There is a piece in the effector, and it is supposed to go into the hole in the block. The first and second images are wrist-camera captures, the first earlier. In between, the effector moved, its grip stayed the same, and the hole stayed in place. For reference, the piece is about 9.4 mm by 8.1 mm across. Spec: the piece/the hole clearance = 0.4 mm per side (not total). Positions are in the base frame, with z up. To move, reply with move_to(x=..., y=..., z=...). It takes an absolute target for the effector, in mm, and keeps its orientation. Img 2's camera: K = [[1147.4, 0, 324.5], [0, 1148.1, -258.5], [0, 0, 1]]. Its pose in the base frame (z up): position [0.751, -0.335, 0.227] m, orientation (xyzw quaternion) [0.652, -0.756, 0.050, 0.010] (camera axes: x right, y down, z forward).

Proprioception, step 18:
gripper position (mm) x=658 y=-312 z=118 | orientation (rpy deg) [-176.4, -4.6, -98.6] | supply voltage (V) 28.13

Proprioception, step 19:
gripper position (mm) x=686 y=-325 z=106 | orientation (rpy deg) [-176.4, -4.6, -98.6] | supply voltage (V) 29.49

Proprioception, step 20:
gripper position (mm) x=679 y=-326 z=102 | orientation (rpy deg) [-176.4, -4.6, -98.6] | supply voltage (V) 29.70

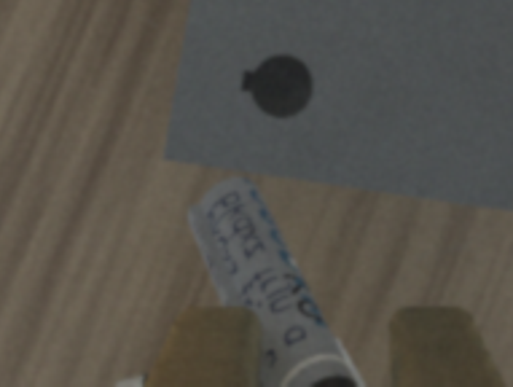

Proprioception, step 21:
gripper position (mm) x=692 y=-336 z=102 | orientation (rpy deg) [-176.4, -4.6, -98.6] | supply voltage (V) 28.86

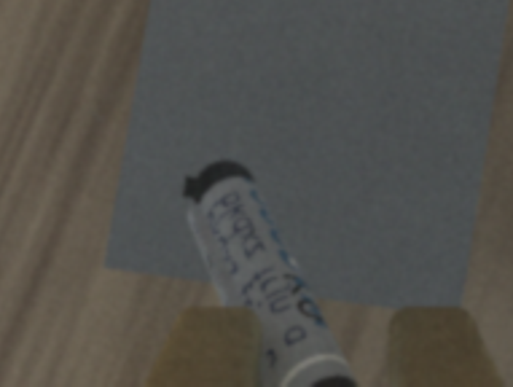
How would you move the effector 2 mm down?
move_to(x=692, y=-336, z=100)

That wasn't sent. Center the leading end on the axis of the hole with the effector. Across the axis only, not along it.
move_to(x=688, y=-335, z=102)

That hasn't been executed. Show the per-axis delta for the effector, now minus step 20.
x=13 y=-10 z=0
